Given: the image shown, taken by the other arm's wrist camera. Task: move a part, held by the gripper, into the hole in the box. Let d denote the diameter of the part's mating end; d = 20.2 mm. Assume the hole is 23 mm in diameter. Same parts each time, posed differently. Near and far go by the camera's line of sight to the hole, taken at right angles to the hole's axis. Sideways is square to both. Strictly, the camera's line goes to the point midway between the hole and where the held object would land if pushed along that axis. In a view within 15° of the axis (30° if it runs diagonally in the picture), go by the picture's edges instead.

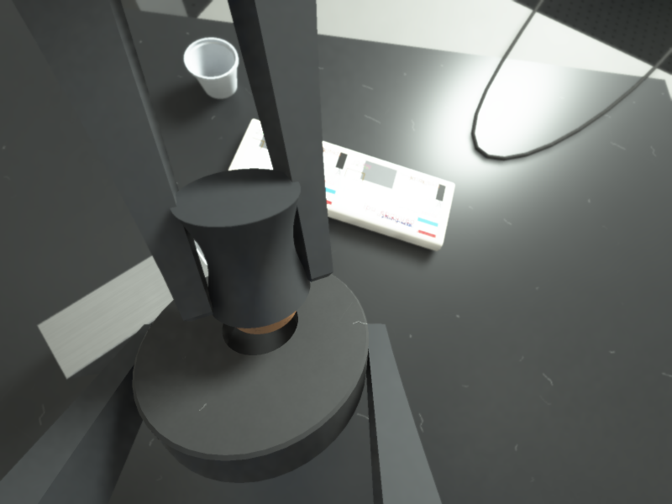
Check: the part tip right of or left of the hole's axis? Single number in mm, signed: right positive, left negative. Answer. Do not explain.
2.0
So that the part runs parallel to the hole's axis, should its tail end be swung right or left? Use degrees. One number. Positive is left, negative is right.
0
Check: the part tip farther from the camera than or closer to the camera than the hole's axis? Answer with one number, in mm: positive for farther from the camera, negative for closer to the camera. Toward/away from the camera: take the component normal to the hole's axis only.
-0.9
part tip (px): [264, 307]
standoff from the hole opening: 6.9 mm

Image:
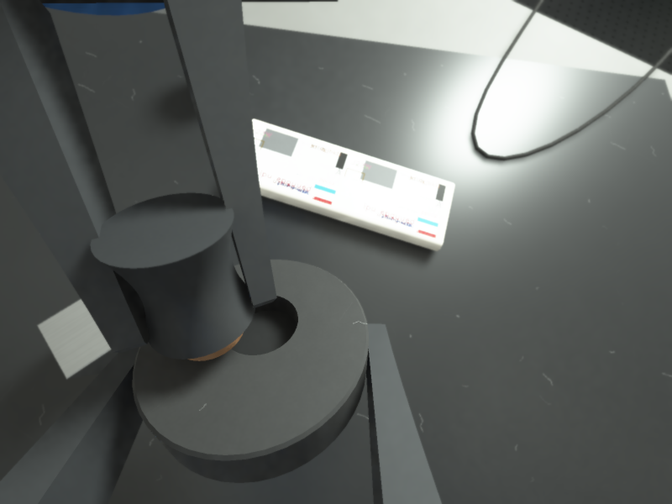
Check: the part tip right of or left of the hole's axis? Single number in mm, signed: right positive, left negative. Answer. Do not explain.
-14.0
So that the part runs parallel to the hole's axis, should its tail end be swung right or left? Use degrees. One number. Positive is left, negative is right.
0
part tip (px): [210, 331]
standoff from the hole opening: 2.7 mm

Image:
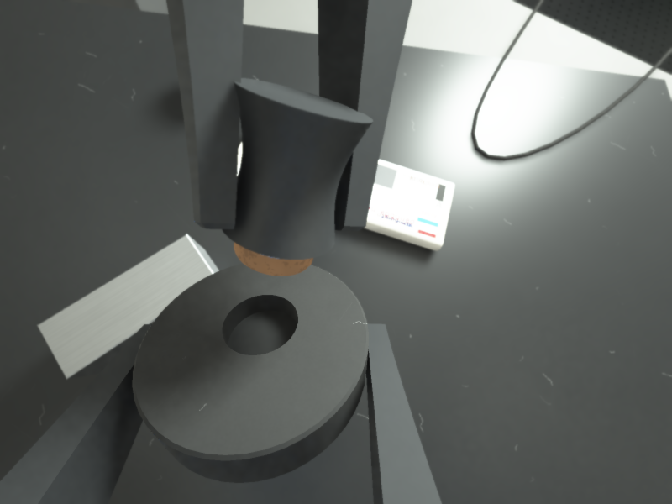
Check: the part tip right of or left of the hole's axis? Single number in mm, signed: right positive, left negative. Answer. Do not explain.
7.5
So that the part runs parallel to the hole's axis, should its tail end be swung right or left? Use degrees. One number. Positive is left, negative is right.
18
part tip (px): [274, 252]
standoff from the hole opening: 27.2 mm

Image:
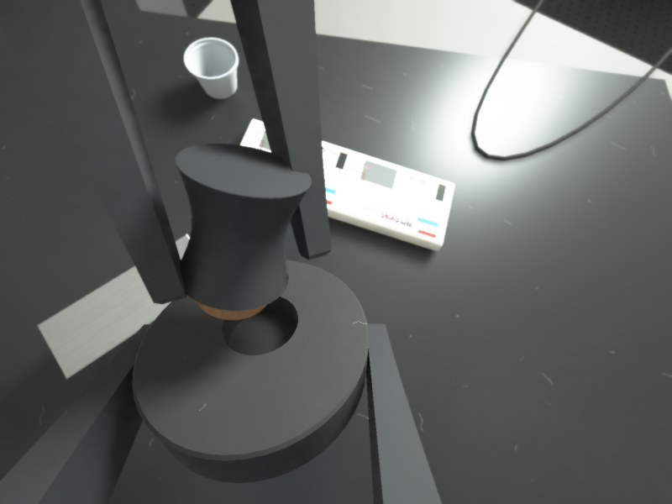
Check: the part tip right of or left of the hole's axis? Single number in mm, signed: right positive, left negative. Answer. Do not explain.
-5.3
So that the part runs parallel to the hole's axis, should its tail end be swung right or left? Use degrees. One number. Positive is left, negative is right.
16
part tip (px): [233, 294]
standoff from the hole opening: 13.8 mm

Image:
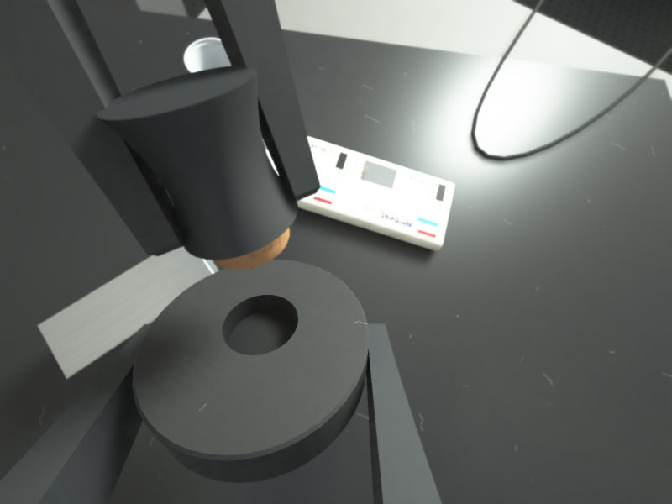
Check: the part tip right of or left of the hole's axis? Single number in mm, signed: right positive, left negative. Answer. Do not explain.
2.6
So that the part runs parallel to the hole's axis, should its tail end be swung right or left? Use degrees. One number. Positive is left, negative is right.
-10
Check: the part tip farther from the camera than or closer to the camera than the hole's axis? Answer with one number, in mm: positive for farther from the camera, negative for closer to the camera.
1.3
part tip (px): [252, 243]
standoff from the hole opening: 29.2 mm

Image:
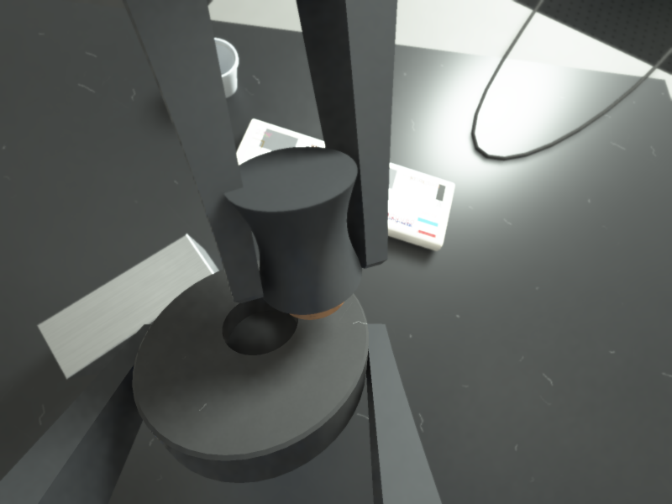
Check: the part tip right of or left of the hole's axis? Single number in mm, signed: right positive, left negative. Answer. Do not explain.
16.7
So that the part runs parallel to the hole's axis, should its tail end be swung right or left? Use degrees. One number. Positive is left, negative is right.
-5
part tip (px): [314, 292]
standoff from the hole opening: 12.4 mm

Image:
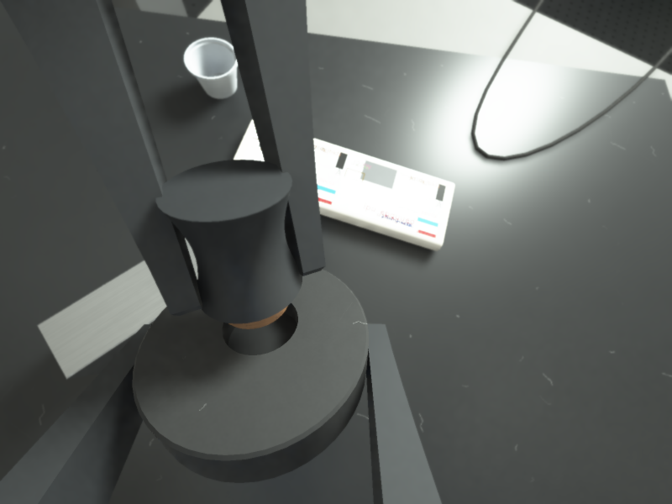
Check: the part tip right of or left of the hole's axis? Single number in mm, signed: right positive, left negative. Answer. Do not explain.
0.0
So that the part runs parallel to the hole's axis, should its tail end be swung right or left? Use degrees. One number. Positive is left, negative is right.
0
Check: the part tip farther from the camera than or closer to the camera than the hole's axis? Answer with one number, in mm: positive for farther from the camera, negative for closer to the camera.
0.0
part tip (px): [255, 301]
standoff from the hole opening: 9.3 mm

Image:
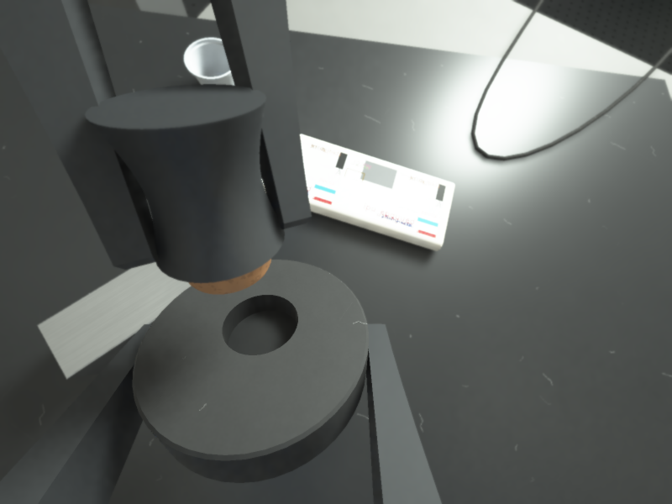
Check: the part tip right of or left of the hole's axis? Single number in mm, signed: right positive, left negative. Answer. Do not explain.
-3.9
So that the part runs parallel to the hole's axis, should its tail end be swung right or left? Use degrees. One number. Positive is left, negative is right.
0
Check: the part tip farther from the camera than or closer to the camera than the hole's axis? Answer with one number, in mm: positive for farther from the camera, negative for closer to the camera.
-3.2
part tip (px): [230, 265]
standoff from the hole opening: 27.5 mm
